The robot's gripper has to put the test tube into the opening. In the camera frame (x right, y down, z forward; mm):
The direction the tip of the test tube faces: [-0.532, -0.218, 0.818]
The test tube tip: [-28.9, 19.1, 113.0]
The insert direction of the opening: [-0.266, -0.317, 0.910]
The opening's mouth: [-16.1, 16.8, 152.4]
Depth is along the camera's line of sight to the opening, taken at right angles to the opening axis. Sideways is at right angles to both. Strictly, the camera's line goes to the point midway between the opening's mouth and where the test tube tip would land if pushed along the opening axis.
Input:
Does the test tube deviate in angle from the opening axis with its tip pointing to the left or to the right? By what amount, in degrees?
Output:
Left, 17°
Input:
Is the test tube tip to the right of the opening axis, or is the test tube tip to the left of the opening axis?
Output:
Left
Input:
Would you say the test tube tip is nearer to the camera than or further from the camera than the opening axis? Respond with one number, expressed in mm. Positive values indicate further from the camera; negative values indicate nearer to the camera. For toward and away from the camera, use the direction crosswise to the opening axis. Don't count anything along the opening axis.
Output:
-14.4
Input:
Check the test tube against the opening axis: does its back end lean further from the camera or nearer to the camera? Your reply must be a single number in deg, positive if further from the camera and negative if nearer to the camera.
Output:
-1
